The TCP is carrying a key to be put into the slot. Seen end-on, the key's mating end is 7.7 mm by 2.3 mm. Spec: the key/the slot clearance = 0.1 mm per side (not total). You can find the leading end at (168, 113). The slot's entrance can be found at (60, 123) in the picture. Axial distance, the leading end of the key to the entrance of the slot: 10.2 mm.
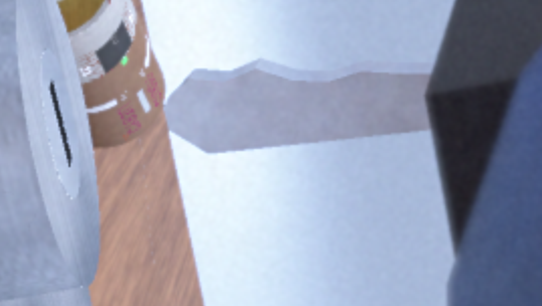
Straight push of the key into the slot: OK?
Not yet. Tilt the key's back end 4° up in the image and 10° away from the camera, pivoting on its leading end. Turn it 3° clockwise, as seen from its back end. Move the key 0.001 m up in the image and 0.003 m away from the camera. Then slide it straight in.
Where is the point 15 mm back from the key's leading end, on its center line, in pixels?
(334, 94)
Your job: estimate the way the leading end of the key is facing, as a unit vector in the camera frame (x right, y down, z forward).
[-0.96, 0.13, 0.26]
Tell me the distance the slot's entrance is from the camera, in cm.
16.8 cm
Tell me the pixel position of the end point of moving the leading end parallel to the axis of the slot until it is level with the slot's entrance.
(56, 134)
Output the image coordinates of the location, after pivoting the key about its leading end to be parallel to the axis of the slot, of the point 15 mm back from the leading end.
(336, 82)
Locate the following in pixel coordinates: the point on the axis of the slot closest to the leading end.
(170, 103)
